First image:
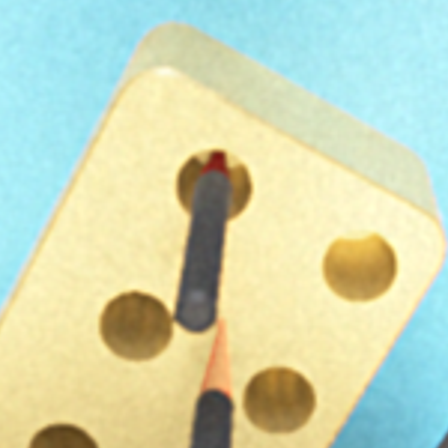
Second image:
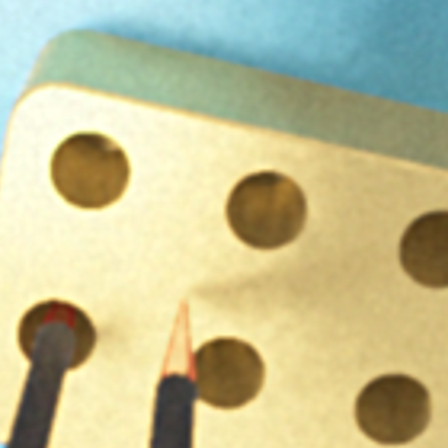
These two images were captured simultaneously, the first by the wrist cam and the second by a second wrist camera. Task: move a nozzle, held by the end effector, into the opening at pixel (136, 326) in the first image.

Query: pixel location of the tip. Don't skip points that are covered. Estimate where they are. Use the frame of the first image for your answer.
(223, 320)
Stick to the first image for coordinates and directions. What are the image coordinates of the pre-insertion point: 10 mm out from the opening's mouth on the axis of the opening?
(131, 348)
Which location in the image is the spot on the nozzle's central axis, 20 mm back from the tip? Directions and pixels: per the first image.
(218, 367)
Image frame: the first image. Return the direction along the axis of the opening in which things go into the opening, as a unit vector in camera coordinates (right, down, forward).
[0.00, -0.42, 0.91]
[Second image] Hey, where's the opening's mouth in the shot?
(226, 373)
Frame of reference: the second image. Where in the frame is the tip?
(184, 300)
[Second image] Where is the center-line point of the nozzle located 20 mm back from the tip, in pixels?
(179, 350)
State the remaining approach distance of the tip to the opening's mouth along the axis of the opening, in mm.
3.5 mm
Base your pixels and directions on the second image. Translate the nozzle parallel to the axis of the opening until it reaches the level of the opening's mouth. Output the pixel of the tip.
(184, 292)
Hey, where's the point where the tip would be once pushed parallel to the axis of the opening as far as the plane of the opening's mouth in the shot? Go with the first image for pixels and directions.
(224, 313)
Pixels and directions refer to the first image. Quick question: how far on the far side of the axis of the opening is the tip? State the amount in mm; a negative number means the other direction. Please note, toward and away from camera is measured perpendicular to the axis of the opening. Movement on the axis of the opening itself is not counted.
-4.7
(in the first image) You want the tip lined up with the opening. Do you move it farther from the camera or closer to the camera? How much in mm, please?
4.7 mm farther
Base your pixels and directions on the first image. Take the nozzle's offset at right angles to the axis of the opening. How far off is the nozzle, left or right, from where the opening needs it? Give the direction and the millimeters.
13.3 mm right
